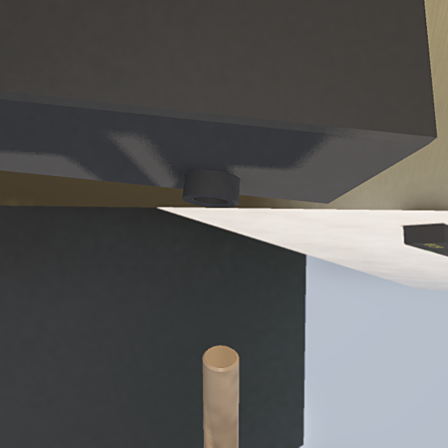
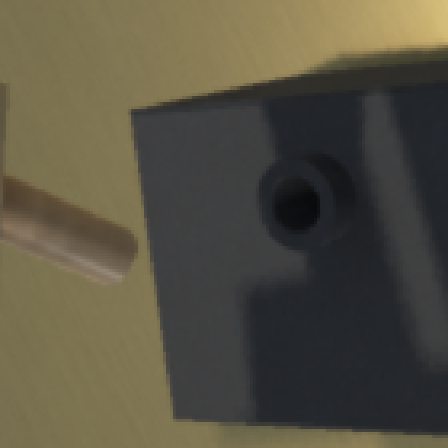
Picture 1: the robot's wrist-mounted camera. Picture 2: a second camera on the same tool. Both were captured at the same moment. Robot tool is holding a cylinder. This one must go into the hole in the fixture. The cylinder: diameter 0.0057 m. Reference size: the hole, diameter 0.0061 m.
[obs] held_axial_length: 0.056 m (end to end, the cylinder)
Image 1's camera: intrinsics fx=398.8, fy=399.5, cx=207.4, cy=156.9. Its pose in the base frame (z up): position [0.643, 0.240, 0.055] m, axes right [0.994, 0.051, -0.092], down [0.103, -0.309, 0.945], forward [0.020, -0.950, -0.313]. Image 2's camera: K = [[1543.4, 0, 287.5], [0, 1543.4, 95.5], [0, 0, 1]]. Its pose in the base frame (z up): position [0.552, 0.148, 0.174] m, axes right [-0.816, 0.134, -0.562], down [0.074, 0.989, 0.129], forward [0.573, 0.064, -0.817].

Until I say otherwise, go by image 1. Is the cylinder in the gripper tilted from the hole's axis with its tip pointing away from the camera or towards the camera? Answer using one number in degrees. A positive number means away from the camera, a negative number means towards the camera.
-31
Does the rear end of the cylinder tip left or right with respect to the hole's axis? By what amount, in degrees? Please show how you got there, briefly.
Tip at [220, 356]
10 mm back along its center line: [221, 409]
If it were straight, that would be at [215, 430]
The difference has a component of 5.2 px right
At about 6.42 px/mm, that's 5.2 / 6.42 = 0.8 mm
Its rear end leans asin(0.8 / 10) = 5° that way, so its tip points left
Final answer: Right, 5°
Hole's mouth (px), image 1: [210, 201]
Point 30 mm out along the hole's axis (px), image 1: [192, 392]
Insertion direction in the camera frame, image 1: [0.09, -0.95, 0.31]
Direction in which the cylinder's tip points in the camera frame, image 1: [-0.01, -0.98, -0.21]
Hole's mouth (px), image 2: [295, 204]
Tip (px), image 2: [118, 257]
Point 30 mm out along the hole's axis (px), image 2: [110, 266]
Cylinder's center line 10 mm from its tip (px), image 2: [39, 223]
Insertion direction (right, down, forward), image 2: [0.56, -0.13, 0.82]
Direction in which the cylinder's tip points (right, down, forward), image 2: [0.64, 0.38, 0.67]
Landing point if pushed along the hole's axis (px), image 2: [266, 208]
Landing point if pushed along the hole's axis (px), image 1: [232, 203]
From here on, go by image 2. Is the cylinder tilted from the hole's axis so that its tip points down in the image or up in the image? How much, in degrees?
Down, 31°
